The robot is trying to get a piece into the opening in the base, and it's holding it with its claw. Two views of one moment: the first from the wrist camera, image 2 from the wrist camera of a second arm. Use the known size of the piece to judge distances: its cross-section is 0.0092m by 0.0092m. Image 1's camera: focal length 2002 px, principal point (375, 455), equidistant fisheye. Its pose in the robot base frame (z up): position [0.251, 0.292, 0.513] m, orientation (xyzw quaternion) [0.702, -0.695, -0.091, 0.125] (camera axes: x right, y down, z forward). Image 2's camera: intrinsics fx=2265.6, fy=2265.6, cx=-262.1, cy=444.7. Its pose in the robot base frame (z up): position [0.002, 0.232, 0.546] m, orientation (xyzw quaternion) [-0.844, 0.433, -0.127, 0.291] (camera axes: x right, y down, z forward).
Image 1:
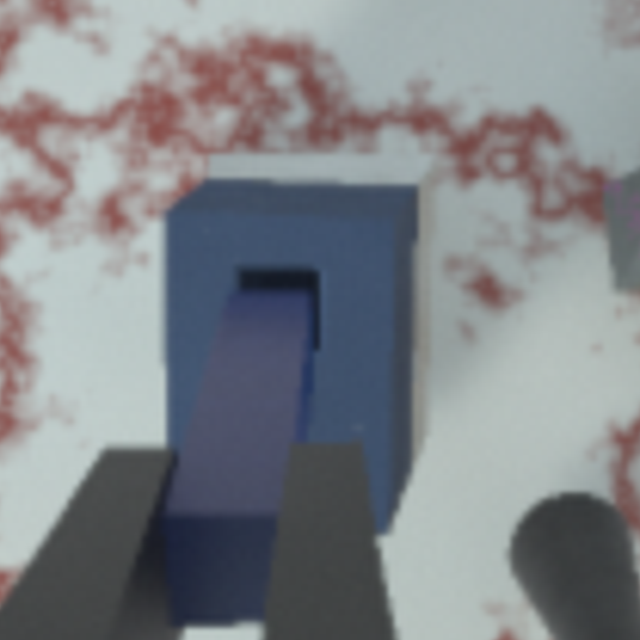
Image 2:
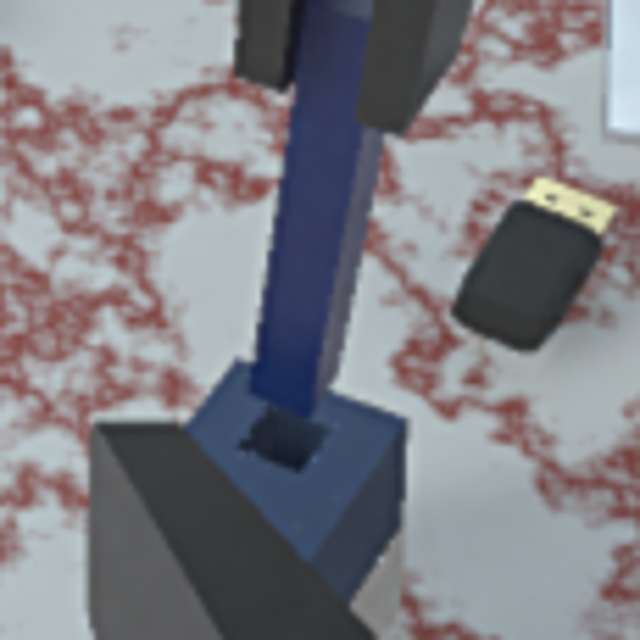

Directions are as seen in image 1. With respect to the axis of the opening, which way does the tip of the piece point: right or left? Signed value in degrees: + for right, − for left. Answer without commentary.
-8
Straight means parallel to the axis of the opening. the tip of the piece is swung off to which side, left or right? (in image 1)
left
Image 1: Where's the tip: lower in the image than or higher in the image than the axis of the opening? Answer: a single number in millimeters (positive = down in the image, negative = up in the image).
0.0
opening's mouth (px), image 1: (279, 309)
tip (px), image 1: (270, 333)
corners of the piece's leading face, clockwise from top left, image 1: (227, 293), (311, 291), (314, 372), (230, 374)
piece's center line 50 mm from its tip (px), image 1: (243, 481)
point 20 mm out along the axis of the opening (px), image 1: (245, 352)
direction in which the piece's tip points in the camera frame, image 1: [0.00, -0.31, 0.95]
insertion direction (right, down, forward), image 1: [0.13, -0.30, 0.95]
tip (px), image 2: (292, 384)
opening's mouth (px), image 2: (285, 437)
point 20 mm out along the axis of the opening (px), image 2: (284, 337)
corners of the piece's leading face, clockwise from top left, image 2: (276, 349), (338, 375), (308, 420), (246, 393)
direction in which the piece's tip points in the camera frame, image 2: [0.08, 0.61, 0.79]
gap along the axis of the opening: 11.4 mm
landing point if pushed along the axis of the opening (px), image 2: (292, 440)
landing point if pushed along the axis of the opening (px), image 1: (288, 309)
